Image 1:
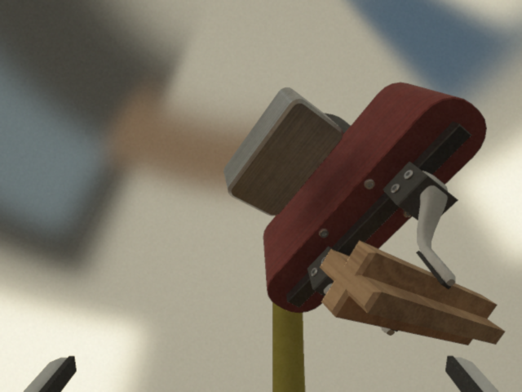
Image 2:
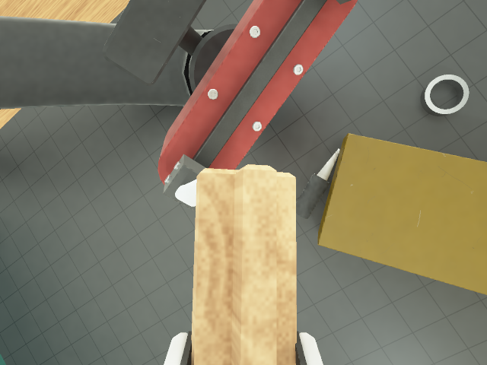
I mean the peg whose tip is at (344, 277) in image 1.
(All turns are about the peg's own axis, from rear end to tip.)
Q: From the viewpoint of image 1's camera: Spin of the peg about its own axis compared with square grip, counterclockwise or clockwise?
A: counterclockwise
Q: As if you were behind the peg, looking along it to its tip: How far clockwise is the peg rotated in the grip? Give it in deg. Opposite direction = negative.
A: 15
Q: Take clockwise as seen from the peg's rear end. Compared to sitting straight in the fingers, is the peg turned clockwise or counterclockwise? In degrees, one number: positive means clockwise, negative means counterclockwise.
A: 15
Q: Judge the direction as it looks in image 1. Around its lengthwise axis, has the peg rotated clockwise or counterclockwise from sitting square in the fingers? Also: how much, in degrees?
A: 15° counterclockwise
